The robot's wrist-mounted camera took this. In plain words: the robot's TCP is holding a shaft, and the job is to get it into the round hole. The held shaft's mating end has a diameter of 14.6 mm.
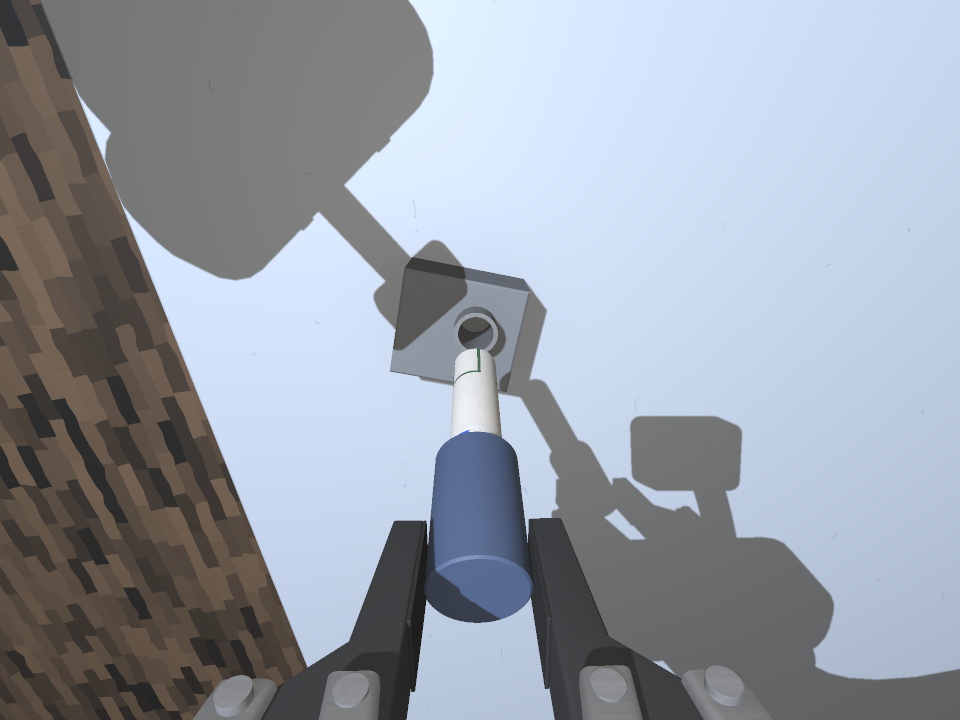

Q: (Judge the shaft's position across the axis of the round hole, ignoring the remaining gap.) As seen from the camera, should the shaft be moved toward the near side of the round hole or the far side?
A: near
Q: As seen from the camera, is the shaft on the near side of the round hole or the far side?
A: far
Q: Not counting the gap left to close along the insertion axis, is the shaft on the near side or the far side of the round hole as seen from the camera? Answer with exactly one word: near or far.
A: far
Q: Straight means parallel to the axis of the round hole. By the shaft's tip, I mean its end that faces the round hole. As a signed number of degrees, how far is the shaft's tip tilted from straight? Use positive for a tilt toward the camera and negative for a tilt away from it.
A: +10.1°
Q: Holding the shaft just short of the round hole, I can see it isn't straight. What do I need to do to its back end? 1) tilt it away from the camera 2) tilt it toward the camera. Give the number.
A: 2
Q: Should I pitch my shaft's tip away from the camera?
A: Yes.
